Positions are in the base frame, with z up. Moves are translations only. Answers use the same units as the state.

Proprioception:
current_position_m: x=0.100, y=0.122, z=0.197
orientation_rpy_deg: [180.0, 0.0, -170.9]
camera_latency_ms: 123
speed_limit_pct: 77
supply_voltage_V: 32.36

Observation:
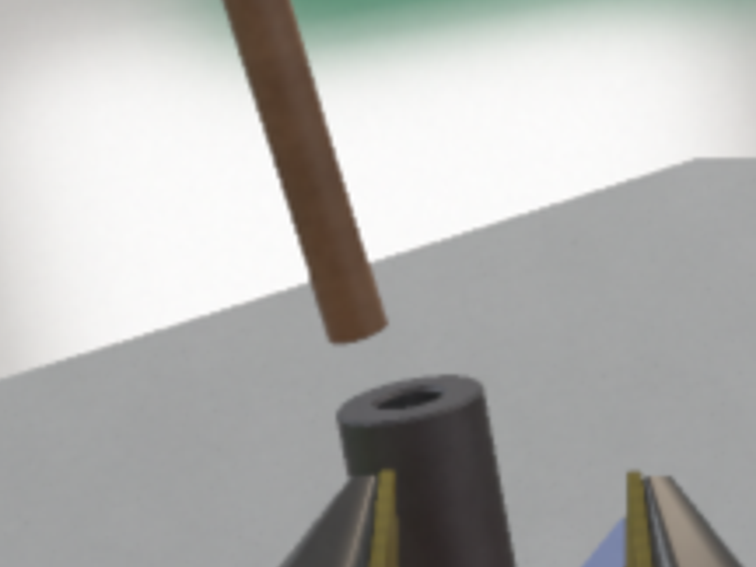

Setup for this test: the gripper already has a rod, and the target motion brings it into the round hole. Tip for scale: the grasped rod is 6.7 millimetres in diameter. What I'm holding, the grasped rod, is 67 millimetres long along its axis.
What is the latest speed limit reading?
77%

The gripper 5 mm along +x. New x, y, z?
x=0.105, y=0.122, z=0.197
